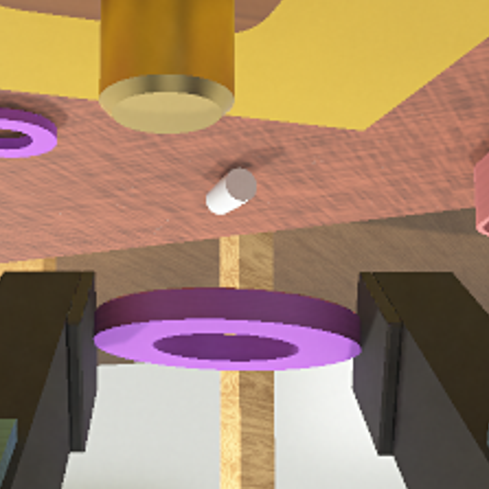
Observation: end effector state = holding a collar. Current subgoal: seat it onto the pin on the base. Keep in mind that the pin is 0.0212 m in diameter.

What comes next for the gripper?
Tilt the collar's rear end 2.1 degrees right, pivoting on its leading end. Shift the collar 9.4 mm left and 6.1 mm closer to the camera. Then guide it straight on.
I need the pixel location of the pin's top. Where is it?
[166, 114]
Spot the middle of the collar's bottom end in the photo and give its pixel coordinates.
[226, 319]
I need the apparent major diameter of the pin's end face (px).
110
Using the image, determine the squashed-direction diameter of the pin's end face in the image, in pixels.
41
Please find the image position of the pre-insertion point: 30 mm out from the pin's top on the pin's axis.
[165, 302]
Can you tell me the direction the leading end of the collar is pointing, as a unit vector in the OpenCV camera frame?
[0.05, -0.98, 0.20]
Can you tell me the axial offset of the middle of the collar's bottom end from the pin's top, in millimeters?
31.3
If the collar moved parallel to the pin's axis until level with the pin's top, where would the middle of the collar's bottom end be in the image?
[226, 127]
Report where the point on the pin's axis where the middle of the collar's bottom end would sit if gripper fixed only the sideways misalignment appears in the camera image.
[165, 311]
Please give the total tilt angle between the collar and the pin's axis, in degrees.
2.7
